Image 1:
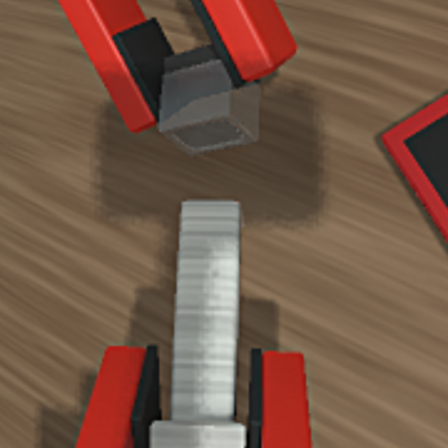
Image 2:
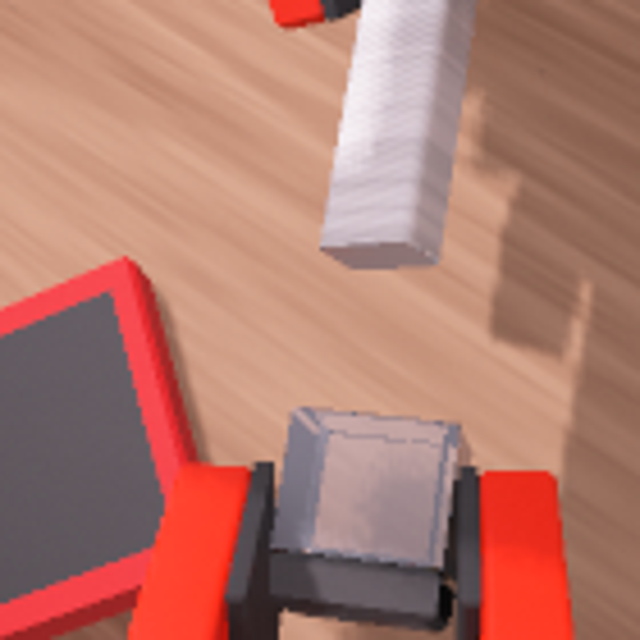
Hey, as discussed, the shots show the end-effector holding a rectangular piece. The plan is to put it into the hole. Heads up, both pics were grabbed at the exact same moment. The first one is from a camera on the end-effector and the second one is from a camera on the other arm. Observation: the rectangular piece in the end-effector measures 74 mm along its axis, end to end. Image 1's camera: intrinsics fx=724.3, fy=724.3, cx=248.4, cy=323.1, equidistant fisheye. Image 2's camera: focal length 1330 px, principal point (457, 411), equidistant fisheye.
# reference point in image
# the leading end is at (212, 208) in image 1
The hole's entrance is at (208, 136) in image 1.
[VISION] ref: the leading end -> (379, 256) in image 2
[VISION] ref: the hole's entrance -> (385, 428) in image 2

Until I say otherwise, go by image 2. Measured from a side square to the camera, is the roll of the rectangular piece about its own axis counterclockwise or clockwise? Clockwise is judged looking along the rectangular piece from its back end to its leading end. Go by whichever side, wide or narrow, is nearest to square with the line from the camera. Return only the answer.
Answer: clockwise
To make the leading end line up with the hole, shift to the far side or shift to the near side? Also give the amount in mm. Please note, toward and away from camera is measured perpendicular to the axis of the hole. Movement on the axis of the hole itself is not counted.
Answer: far side, 1.5 mm
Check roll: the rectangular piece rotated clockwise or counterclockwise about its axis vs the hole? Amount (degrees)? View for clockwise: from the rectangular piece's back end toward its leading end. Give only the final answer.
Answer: clockwise, 24°
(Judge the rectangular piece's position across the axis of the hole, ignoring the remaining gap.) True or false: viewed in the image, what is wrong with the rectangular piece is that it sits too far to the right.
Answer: False
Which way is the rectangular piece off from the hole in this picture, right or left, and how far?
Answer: Left, 4.0 mm
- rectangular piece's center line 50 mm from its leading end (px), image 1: (203, 419)
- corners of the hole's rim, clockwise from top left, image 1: (171, 133), (225, 120), (244, 140), (192, 151)
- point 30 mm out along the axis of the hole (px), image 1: (202, 247)
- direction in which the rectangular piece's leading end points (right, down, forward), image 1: [0.03, -0.97, 0.25]
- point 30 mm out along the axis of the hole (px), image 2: (418, 203)
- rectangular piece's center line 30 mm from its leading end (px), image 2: (412, 49)
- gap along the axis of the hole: 21.5 mm
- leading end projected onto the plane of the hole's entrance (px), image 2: (354, 421)
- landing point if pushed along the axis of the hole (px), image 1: (216, 129)
